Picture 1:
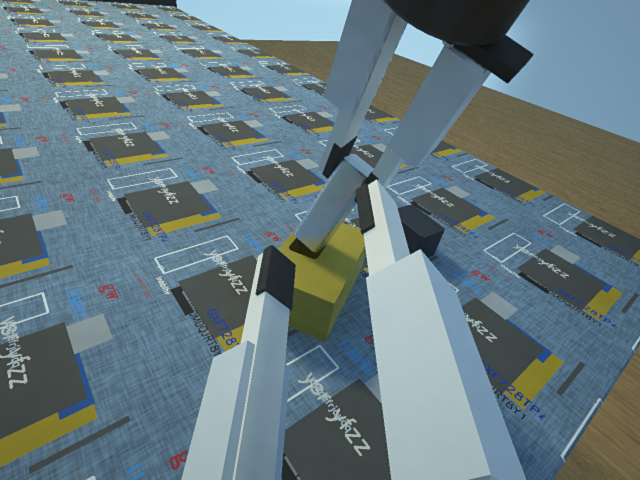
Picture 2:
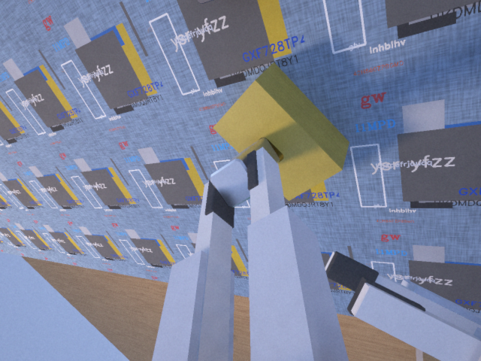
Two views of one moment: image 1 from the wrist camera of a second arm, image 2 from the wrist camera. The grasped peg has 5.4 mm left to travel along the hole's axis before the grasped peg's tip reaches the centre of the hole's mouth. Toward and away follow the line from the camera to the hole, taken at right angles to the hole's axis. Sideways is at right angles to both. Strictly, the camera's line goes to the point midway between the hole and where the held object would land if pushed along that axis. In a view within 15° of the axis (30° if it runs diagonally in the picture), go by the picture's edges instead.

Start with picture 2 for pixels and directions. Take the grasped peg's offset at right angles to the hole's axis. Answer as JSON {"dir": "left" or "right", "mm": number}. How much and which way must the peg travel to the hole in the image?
{"dir": "right", "mm": 2}

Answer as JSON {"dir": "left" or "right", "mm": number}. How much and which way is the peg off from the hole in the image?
{"dir": "left", "mm": 2}

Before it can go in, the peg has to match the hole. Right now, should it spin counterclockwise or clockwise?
counterclockwise

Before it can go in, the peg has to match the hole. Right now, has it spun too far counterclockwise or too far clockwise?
clockwise

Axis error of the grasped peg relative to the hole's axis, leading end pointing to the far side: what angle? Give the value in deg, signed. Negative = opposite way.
21

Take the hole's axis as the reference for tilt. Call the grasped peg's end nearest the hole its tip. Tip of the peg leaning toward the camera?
No
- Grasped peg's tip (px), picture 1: [310, 239]
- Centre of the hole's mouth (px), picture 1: [308, 245]
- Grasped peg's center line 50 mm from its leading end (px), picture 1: [341, 193]
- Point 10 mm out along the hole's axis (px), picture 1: [309, 236]
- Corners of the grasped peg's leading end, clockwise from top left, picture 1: [293, 234], [306, 226], [326, 243], [313, 253]
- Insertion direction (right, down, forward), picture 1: [-0.14, 0.78, 0.61]
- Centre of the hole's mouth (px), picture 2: [265, 154]
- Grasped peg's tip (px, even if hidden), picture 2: [261, 156]
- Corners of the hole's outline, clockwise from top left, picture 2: [245, 151], [263, 135], [285, 157], [266, 171]
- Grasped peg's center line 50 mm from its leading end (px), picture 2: [245, 172]
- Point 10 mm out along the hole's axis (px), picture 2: [260, 160]
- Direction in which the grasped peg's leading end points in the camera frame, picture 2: [0.28, -0.30, 0.91]
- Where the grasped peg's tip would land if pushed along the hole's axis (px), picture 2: [263, 152]
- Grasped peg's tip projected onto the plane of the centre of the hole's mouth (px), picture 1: [309, 244]

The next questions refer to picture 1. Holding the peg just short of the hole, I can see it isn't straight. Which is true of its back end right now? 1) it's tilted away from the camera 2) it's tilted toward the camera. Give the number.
1

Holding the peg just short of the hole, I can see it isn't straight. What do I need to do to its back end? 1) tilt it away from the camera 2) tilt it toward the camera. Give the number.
2
